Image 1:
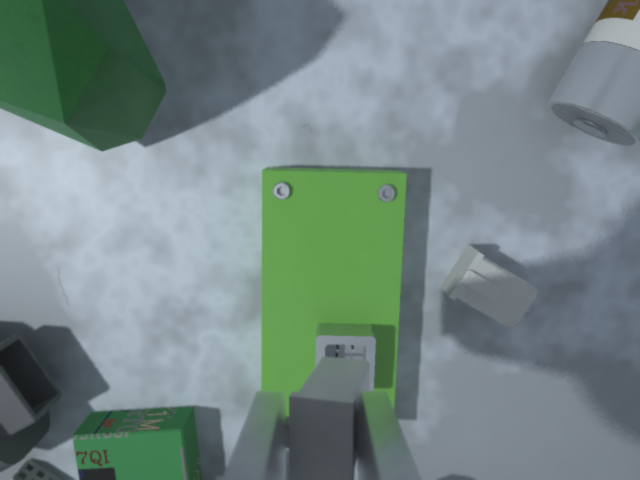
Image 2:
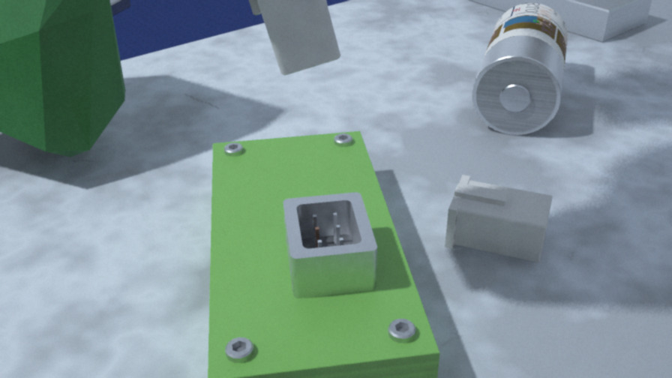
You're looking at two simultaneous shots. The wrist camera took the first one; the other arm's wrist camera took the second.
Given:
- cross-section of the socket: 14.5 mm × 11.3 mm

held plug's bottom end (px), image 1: (344, 389)
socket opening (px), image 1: (345, 369)
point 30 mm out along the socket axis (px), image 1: (350, 428)
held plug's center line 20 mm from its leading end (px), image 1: (323, 436)
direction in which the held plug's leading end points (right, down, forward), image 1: [0.23, -0.13, 0.96]
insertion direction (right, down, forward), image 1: [0.00, -0.18, 0.98]
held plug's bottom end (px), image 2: (307, 54)
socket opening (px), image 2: (327, 223)
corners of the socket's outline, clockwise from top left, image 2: (295, 204), (350, 199), (362, 243), (303, 249)
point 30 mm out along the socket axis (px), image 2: (323, 82)
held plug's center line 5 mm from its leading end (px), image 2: (299, 28)
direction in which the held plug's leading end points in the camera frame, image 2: [0.25, 0.81, 0.54]
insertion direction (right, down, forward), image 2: [0.02, 0.83, 0.56]
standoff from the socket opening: 31.3 mm
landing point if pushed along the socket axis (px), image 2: (313, 196)
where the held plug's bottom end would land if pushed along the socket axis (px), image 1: (339, 335)
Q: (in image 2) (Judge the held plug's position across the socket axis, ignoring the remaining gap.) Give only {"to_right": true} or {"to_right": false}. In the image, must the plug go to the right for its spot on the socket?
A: {"to_right": true}
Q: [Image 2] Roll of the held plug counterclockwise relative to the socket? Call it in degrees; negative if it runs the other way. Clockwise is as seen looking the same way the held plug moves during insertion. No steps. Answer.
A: 1
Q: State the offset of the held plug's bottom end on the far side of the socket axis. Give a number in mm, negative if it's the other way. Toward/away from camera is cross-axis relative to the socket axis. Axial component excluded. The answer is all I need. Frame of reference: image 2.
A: 9.6
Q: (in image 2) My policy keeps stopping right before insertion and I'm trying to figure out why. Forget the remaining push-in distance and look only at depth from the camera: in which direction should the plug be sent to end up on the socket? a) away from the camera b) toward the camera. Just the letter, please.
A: b
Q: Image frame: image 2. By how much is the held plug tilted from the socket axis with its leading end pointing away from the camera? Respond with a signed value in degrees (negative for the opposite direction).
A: -1
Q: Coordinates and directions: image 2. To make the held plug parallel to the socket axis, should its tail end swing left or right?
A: right
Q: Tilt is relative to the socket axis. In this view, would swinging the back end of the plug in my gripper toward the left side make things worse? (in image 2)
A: Yes
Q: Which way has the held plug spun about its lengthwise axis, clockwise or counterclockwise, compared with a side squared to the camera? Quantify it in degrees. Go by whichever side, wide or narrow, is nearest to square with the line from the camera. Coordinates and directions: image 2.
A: counterclockwise, 1 deg
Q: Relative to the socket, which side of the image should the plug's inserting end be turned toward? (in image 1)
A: Left
